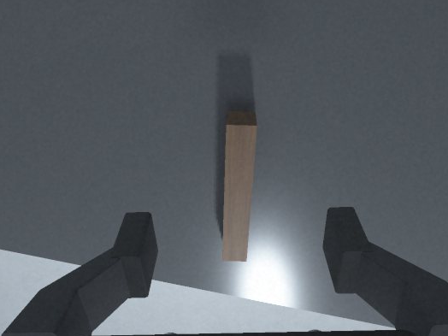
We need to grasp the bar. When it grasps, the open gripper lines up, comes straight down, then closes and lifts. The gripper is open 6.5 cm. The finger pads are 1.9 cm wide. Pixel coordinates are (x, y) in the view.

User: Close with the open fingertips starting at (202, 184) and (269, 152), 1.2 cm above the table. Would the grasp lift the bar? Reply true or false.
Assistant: true
